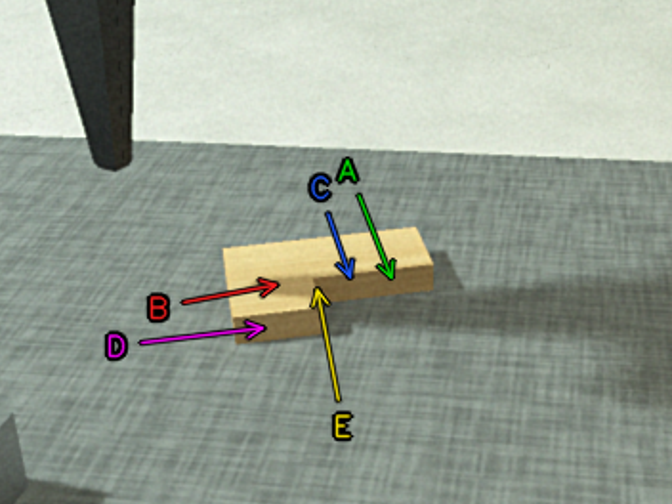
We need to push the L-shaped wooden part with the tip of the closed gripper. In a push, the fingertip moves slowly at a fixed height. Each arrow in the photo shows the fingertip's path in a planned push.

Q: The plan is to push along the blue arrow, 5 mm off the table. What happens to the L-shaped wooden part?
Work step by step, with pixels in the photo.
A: The push goes from (327, 213) to (350, 276).
In the photo, it goes mostly down.
The center of mass is at (315, 277).
The push's line passes right of the center of mass.
Pushing down, right of the center of mass, turns it clockwise.
Answer: It slides, and turns clockwise by about 30° (seen from above).
